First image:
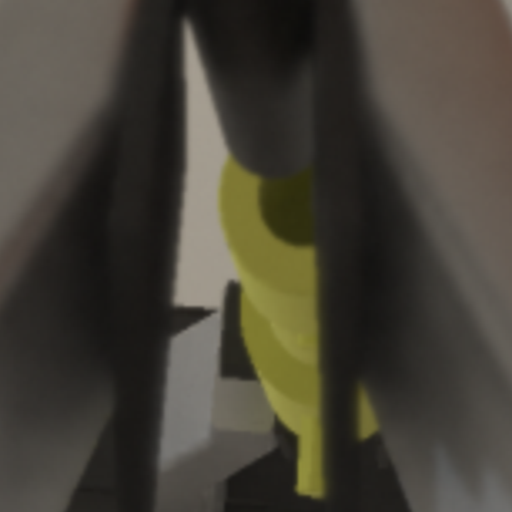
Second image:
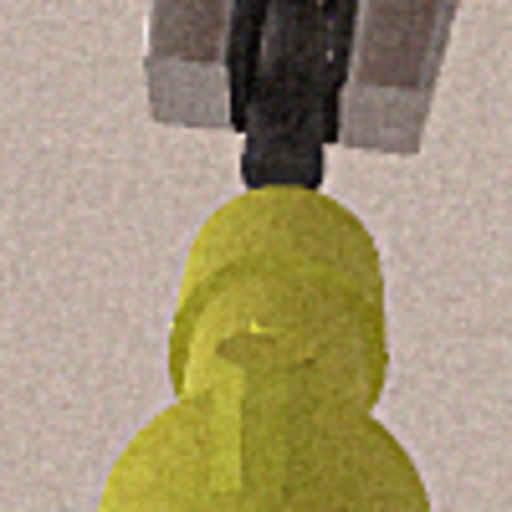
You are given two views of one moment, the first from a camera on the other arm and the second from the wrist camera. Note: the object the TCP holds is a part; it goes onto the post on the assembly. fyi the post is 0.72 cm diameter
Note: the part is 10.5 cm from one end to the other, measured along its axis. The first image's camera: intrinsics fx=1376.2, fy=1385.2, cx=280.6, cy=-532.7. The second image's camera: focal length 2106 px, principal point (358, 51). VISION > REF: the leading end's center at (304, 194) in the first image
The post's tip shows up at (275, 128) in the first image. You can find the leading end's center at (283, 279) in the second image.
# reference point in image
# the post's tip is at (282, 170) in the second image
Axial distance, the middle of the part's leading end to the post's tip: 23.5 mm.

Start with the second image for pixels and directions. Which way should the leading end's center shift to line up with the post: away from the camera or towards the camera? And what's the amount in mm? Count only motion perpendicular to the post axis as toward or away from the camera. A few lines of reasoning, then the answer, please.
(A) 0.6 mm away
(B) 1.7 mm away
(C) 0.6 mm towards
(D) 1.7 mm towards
The second image: leading end at (283, 279), post at (282, 170)
The first image: leading end at (304, 194), post at (275, 128)
Let g be the gap along the axis, d the offset away from the second image's camera, and s the offset to the right in the second image
s ≈ 0.8 mm
In the second image it looks 7.9 mm out along the axis: 0.27 g + 0.96 d - 0.01 s = 7.9
In the first image it looks 5.3 mm out along the axis: 0.29 g - 0.93 d + 0.24 s = 5.3
Solving: g = 23.2 mm, d = 1.7 mm
Answer: D

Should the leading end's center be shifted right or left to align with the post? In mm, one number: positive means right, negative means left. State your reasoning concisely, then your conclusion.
Leading end at (283, 279), post at (282, 170)
Gap along the axis ≈ 23.5 mm
Pushed straight on, it lands at (290, 190)
Its miss has a component of 9.4 px right
Scale that way ≈ 11.98 px/mm
Offset = 9.4 / 11.98 = 0.8 mm
Answer: -0.8
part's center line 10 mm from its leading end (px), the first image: (309, 226)
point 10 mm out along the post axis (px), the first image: (284, 169)
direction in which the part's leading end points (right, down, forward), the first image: [-0.06, -0.66, -0.75]
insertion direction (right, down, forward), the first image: [-0.06, -0.66, -0.75]
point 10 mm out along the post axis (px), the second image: (279, 204)
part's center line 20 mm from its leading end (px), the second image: (276, 379)
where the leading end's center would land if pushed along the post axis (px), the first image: (287, 101)

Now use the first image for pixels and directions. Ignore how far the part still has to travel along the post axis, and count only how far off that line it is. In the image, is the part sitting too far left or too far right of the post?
Right

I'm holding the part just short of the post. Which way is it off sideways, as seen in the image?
Right.
